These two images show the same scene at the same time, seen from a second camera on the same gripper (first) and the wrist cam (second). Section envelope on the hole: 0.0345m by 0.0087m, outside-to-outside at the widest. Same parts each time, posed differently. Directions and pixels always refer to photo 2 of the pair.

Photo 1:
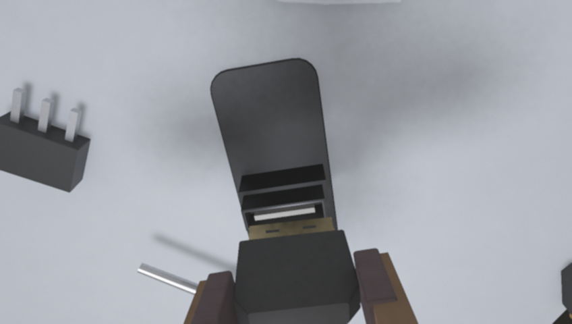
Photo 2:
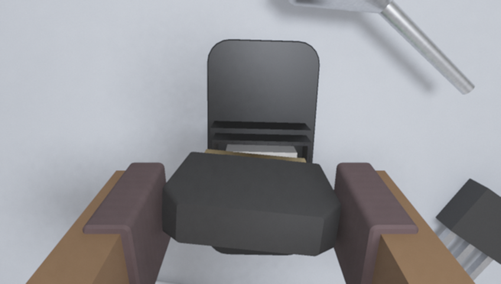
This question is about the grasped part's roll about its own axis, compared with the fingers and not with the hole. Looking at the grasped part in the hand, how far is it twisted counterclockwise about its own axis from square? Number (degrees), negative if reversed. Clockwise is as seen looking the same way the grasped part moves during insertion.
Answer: -5
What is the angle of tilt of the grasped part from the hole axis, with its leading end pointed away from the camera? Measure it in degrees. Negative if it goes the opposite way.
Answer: 0

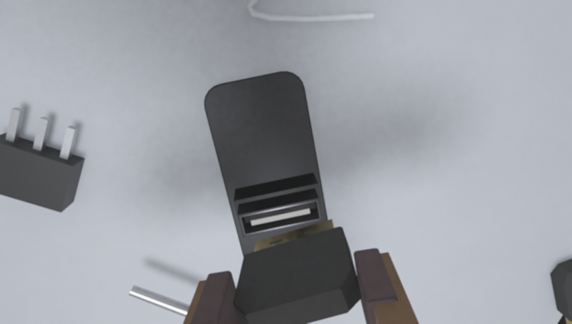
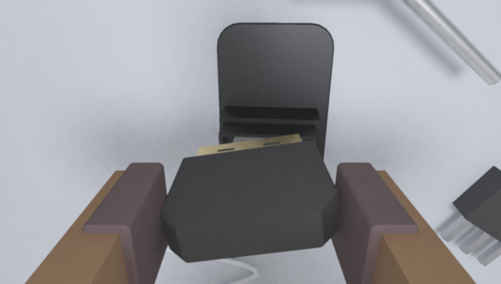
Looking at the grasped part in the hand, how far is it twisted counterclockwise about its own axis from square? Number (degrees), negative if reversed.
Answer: 8
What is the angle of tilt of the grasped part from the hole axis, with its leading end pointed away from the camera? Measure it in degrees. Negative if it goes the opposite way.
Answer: 1

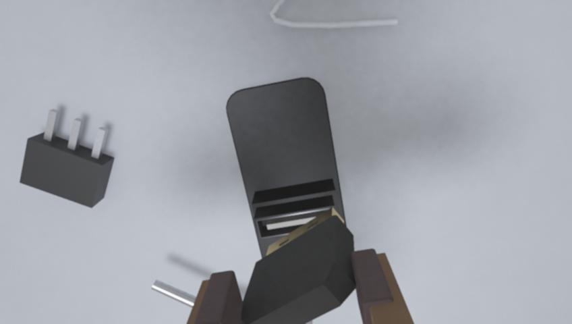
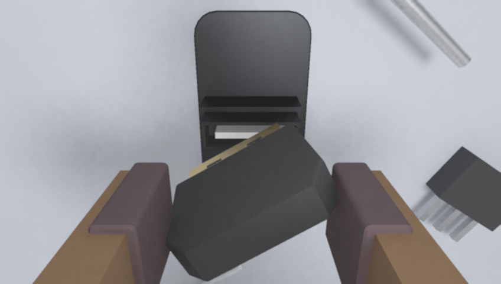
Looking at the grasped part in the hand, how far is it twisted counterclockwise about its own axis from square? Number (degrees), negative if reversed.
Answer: 28
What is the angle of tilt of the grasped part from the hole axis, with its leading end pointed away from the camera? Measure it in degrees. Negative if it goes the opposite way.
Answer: 4

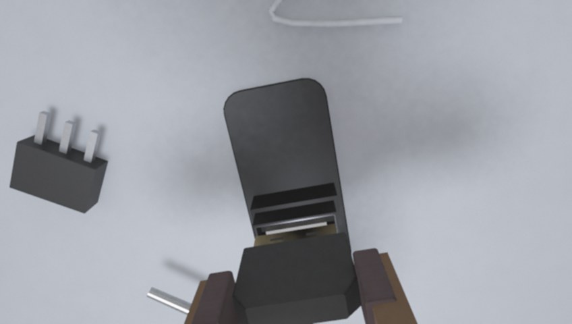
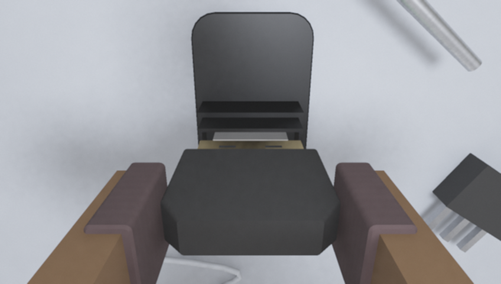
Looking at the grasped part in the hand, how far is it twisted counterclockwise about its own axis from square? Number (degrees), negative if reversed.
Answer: 0
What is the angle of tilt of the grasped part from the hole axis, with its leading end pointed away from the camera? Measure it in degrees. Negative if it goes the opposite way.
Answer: 0

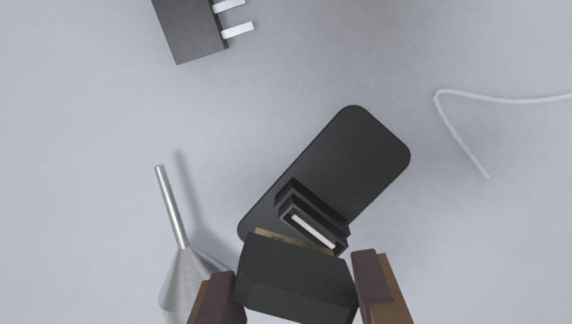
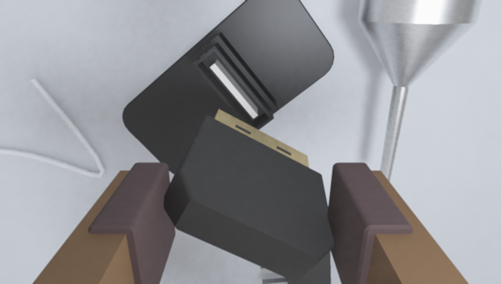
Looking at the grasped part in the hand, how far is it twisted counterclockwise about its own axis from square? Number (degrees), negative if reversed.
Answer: -29
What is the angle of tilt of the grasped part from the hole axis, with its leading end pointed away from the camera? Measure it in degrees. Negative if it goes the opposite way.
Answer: -7
